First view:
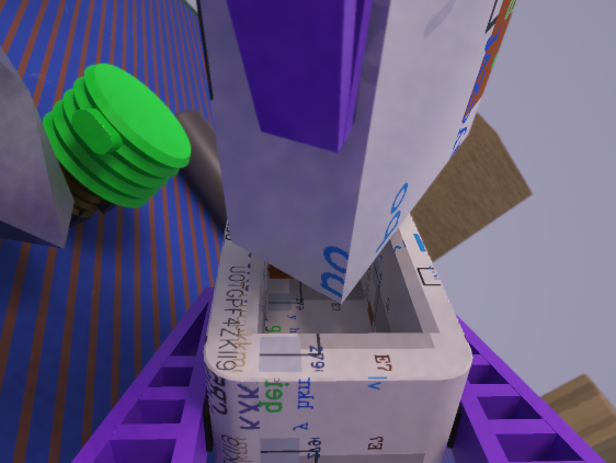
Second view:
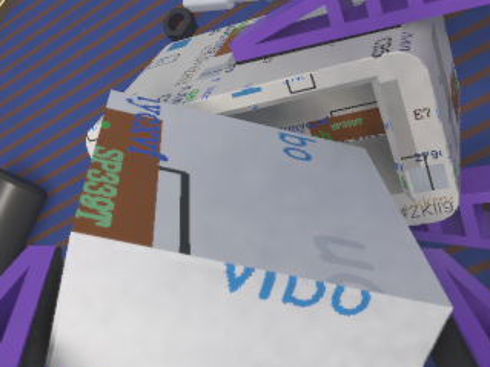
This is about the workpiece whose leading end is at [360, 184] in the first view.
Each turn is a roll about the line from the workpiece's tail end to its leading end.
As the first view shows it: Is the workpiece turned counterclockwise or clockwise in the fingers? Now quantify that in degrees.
Clockwise, 13°
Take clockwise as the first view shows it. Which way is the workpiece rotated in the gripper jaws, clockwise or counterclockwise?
Clockwise
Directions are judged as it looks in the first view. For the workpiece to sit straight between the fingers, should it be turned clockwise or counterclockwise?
Counterclockwise
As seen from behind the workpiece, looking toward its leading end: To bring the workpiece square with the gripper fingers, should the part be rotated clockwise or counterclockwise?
Counterclockwise
